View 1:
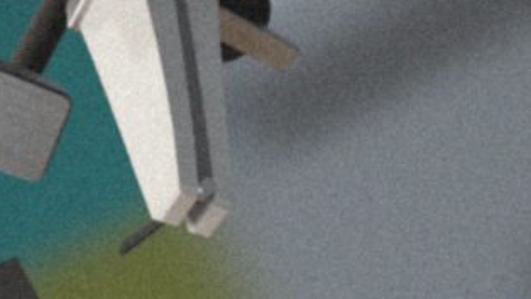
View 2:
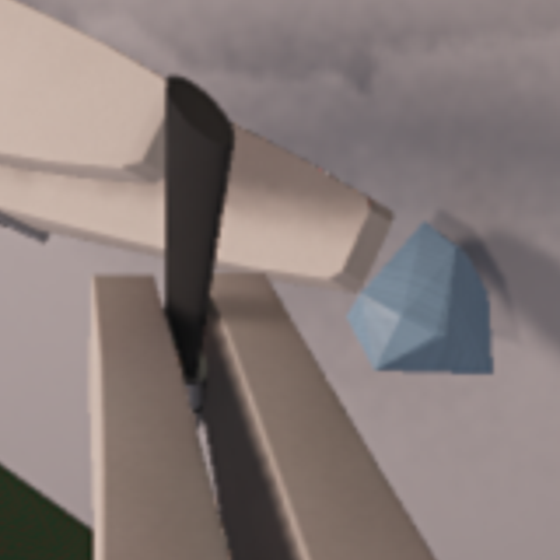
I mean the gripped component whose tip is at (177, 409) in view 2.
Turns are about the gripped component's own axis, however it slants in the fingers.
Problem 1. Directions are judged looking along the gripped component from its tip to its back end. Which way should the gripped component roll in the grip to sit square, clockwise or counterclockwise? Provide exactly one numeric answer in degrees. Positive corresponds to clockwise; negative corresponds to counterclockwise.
-27
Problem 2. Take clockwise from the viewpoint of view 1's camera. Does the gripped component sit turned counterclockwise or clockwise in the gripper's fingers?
clockwise
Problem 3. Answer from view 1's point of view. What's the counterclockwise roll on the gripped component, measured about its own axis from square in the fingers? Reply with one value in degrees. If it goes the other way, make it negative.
-27
